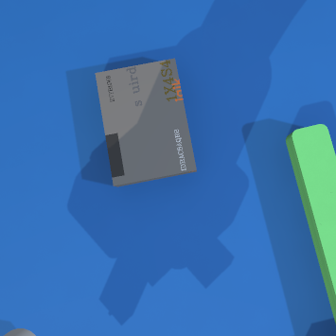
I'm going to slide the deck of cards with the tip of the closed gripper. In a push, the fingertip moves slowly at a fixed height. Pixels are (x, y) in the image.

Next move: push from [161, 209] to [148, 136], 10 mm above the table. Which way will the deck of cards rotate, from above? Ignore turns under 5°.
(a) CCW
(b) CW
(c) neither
c
